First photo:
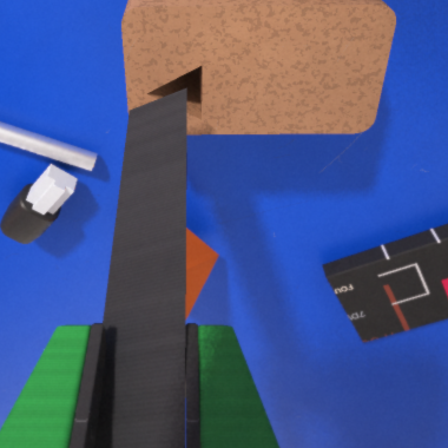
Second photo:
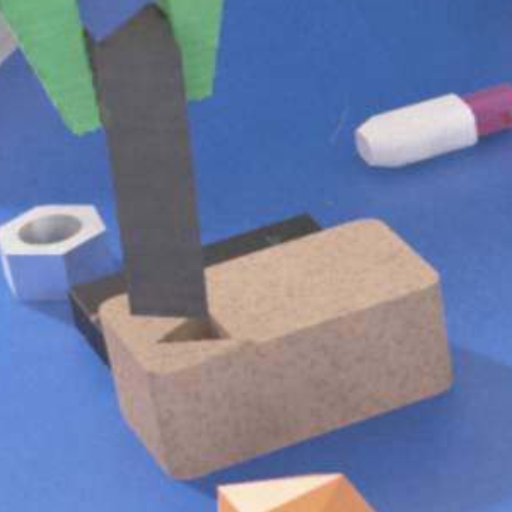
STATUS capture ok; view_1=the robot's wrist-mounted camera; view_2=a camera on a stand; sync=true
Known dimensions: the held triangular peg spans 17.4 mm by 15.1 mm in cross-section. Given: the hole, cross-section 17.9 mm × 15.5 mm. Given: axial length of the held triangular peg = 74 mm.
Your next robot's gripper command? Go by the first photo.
Swing the held triangular peg's back end 16 degrees toward the viewer, pivoting on its tip. Shift the held triangular peg 4.1 mm to the right. Then guide it straight in.

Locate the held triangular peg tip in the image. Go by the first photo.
[167, 110]

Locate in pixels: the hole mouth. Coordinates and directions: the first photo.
[183, 93]

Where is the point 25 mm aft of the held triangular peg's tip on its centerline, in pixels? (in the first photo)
[163, 197]

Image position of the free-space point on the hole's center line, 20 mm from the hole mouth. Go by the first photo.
[183, 138]

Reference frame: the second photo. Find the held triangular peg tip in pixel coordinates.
[173, 301]

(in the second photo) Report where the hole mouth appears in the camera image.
[197, 329]

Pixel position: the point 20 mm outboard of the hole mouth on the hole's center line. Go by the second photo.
[181, 250]

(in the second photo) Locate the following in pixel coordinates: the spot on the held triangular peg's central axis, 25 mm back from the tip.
[163, 216]

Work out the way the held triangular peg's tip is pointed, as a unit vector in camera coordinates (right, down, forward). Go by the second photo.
[-0.03, 0.67, 0.74]

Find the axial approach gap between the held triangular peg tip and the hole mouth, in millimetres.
8.4

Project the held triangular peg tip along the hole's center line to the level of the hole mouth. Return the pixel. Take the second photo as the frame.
[180, 334]

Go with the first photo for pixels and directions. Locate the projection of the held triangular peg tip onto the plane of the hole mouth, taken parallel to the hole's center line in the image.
[168, 93]
